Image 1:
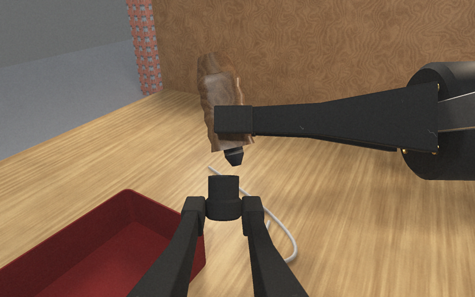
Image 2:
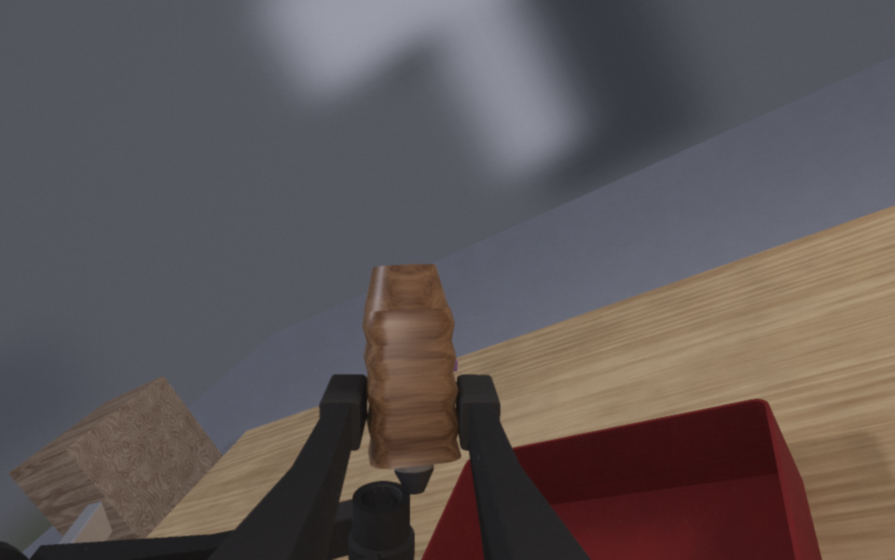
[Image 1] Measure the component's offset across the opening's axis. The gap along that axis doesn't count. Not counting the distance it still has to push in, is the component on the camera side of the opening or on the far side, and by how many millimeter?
On the far side, 9.7 mm.
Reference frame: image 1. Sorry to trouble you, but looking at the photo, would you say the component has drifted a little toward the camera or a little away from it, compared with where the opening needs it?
away
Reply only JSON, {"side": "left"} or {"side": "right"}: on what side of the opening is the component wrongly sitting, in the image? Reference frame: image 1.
{"side": "right"}
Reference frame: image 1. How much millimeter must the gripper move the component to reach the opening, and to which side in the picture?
7.8 mm to the left
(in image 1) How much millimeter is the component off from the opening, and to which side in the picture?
7.8 mm to the right
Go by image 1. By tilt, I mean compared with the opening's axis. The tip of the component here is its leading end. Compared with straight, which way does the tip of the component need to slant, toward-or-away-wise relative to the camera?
Toward the camera
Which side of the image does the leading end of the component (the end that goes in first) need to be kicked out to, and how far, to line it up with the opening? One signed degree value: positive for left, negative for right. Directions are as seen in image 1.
13°
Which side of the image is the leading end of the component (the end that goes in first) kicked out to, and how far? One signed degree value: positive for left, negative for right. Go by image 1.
-13°
